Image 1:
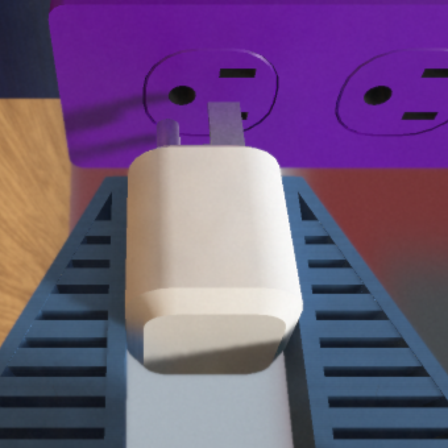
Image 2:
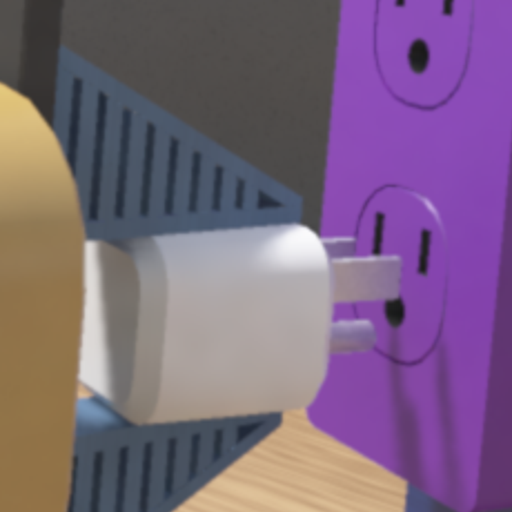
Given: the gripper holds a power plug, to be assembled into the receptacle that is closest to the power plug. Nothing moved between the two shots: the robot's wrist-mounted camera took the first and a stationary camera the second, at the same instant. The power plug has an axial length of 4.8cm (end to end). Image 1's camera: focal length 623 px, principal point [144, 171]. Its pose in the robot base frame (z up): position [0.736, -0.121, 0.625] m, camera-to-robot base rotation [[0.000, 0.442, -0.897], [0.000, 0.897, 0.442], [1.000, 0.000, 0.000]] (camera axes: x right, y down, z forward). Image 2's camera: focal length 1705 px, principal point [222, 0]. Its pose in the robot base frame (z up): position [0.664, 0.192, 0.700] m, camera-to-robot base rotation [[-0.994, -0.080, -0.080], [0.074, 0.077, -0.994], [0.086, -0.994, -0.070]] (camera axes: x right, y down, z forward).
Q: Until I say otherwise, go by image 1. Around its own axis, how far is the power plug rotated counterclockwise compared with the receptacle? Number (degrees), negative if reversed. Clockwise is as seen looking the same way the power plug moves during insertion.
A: 0

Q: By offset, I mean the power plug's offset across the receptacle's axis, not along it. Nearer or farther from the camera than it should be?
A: farther

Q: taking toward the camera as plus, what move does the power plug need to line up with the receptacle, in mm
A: +2 mm
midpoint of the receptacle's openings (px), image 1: [209, 95]
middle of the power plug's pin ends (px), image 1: [195, 124]
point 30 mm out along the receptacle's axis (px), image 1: [220, 212]
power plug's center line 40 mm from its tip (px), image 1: [207, 299]
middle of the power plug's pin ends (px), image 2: [372, 299]
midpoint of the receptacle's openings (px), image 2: [397, 274]
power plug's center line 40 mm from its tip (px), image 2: [150, 312]
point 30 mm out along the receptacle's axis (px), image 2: [238, 282]
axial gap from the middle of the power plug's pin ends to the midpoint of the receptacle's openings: 6 mm
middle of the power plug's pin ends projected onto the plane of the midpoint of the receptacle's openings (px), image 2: [404, 297]
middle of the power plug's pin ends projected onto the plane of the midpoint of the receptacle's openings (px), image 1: [194, 103]

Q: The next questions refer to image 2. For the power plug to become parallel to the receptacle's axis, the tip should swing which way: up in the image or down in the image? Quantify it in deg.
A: 0°

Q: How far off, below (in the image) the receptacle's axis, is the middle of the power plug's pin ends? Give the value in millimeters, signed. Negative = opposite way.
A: 4

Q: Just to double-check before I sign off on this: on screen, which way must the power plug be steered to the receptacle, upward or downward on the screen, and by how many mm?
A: Upward, 4 mm

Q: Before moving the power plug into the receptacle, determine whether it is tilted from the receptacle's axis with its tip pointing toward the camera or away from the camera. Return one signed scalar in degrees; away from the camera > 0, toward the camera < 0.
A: 0
